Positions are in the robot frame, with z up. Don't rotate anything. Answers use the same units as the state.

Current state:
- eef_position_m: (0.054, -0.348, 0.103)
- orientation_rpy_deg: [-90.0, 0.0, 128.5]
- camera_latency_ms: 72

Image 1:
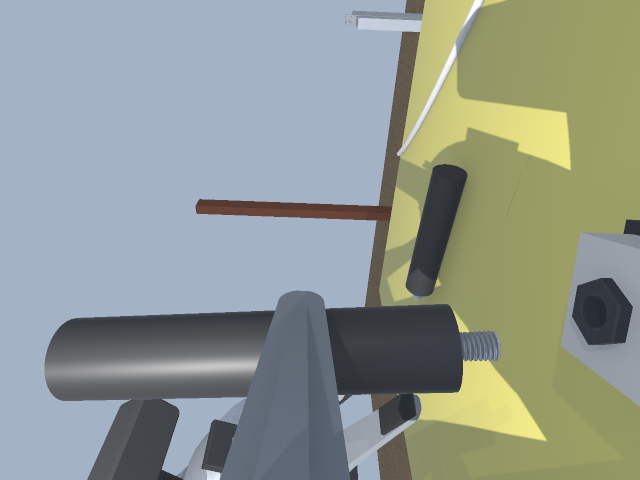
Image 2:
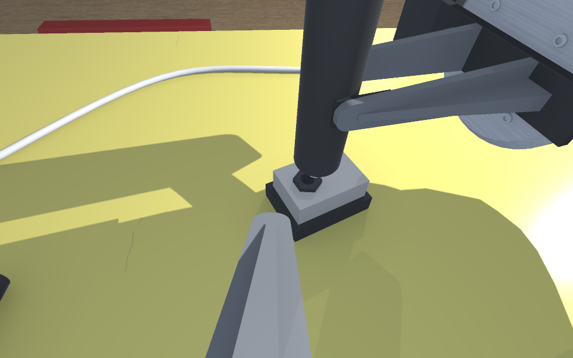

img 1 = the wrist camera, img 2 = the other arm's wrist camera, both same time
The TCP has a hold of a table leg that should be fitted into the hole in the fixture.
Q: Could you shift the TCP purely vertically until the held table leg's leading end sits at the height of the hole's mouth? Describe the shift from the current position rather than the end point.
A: (0.000, 0.000, -0.021)
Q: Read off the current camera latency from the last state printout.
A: 72 ms
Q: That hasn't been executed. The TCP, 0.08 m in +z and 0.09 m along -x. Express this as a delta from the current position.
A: (-0.090, 0.000, 0.080)
